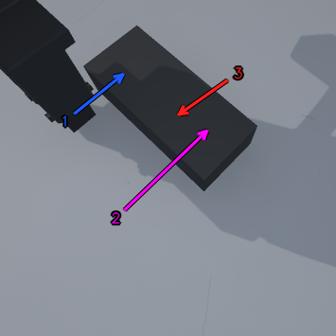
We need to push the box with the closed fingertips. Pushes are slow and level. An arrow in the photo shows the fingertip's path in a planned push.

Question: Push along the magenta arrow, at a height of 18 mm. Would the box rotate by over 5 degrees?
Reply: Yes.
